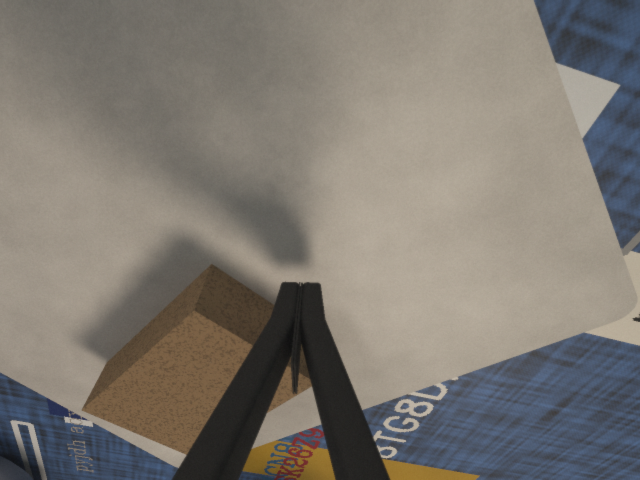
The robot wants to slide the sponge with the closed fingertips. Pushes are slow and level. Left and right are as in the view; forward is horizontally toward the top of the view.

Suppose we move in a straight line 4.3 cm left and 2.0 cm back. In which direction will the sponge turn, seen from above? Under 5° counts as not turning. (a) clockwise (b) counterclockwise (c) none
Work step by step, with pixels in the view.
The push goes from (301, 297) to (199, 329).
In the view, it goes mostly left.
The center of mass is at (201, 372).
The push's line passes above the center of mass.
Pushing left, above the center of mass, turns it counterclockwise.
Answer: b
